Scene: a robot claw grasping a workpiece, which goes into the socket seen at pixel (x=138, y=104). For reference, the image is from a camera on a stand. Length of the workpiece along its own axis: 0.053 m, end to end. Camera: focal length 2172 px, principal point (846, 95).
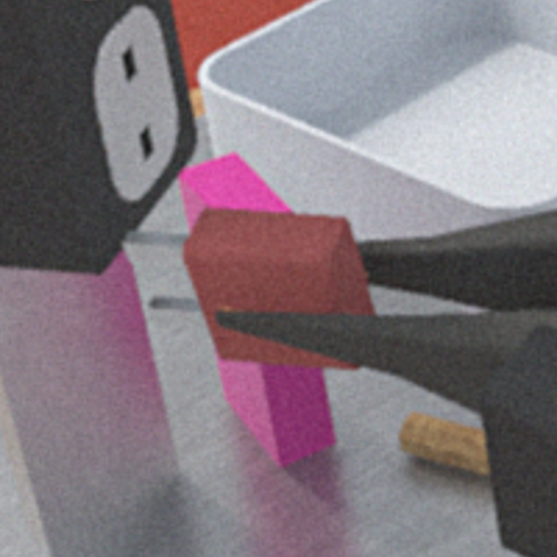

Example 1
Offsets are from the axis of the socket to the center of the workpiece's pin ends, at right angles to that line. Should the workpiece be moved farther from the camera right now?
Yes
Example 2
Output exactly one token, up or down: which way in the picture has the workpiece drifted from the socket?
down
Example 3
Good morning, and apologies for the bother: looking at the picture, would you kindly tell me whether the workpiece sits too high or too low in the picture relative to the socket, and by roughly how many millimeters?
Too low, by 41.2 mm
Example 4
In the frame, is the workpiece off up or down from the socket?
down
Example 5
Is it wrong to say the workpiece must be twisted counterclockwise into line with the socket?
Yes
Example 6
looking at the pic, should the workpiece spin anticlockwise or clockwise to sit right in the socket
clockwise
